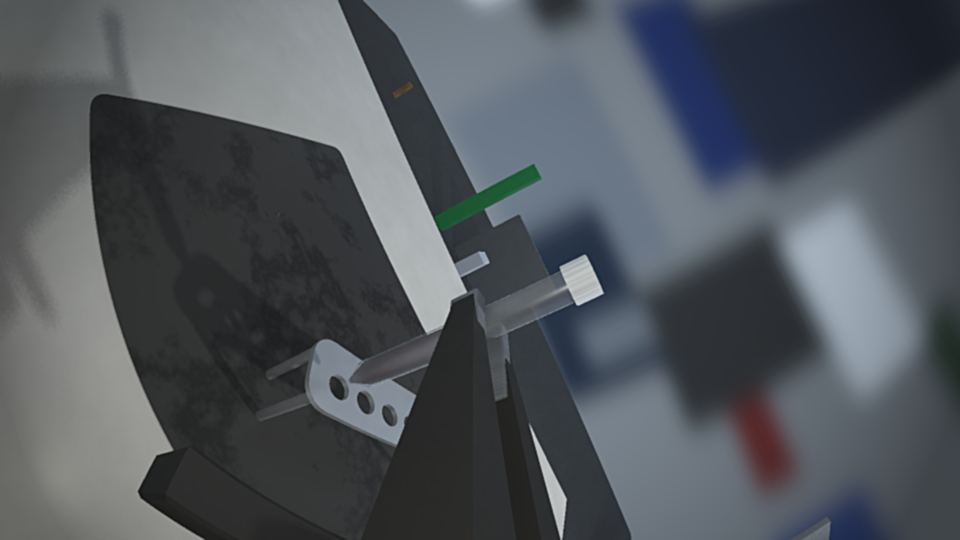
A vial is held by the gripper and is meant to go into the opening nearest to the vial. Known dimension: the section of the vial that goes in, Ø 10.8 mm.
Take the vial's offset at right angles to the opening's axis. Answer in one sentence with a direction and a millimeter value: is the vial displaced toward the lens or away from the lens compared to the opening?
It is displaced 1.7 mm toward the lens.
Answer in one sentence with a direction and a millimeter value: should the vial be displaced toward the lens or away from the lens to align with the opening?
It should be displaced 1.7 mm away from the lens.
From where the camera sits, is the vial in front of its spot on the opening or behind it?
in front
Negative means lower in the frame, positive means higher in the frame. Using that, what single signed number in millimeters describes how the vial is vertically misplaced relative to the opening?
+1.0 mm
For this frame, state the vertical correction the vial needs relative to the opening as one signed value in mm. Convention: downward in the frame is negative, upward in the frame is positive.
-1.0 mm
